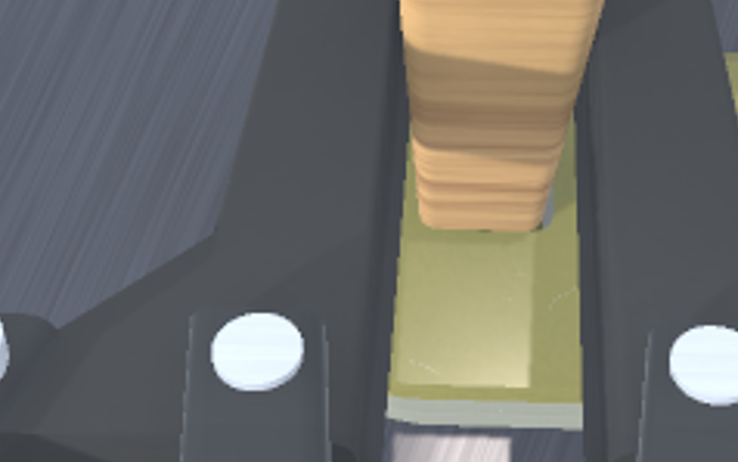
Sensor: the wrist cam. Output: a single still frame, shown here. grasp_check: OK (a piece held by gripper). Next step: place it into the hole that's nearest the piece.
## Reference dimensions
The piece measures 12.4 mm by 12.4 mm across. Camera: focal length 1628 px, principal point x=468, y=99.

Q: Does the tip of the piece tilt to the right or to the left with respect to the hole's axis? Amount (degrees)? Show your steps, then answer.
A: Tip at x=482, y=169
50 mm back along its center line: x=495, y=12
If it were straight, that would be at x=482, y=12
The difference has a component of 13.0 px to the right
At about 14.07 px/mm, that's 13.0 / 14.07 = 0.9 mm
Its upper end leans asin(0.9 / 50) = 1° that way, so its tip points to the left
=> 1° left
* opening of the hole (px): x=491, y=168
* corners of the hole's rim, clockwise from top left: x=431, y=106, x=555, y=109, x=553, y=232, x=426, y=228
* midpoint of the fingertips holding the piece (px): x=495, y=6
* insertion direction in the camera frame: [0.01, 0.26, 0.96]
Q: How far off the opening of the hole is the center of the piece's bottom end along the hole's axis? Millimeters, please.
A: Can't tell exactly when looking along the axis: roughly 0 to 15 mm. A side view would help.
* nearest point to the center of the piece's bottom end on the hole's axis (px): x=491, y=168
